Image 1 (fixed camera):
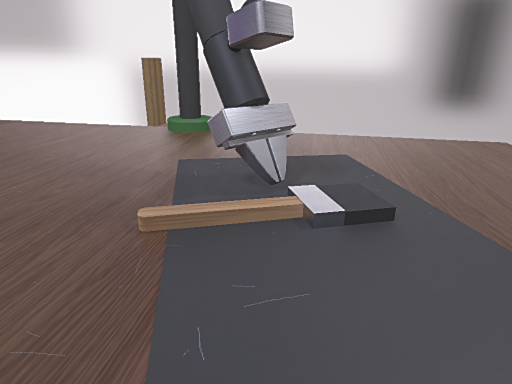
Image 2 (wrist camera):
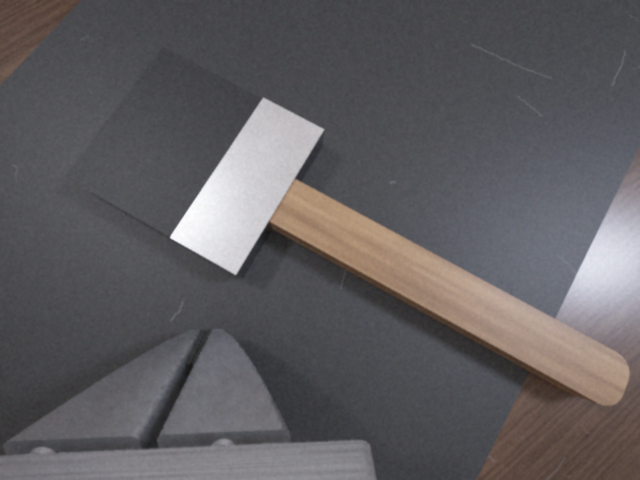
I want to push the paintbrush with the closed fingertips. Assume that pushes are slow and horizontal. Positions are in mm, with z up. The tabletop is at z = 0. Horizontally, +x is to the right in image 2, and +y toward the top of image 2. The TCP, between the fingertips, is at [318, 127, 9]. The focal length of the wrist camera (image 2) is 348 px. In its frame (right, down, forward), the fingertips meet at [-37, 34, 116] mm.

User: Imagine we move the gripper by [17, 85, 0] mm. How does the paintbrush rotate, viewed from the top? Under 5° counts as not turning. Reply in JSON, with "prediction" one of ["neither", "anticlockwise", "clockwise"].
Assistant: {"prediction": "clockwise"}

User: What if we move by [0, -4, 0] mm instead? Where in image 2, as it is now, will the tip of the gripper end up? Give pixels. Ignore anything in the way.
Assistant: [207, 352]

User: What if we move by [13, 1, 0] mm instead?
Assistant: [246, 336]

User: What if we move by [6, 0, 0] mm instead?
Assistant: [226, 340]
